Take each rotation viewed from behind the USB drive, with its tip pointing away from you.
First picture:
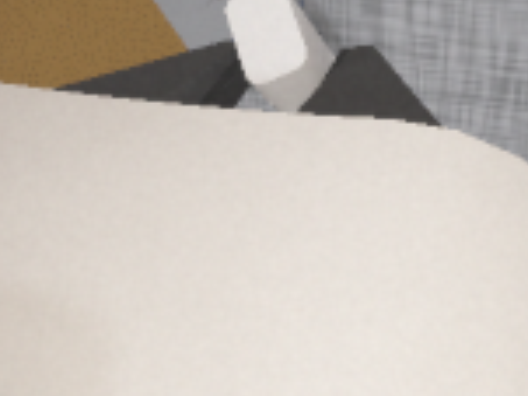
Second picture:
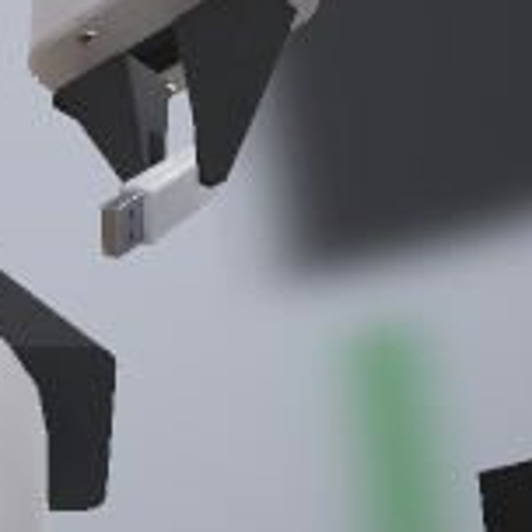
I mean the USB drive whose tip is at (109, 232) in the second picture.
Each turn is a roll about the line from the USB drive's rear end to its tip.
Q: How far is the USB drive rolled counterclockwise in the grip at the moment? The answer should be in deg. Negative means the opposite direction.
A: 28
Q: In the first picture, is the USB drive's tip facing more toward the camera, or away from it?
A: Away
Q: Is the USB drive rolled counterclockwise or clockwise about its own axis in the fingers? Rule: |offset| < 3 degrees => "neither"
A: Counterclockwise
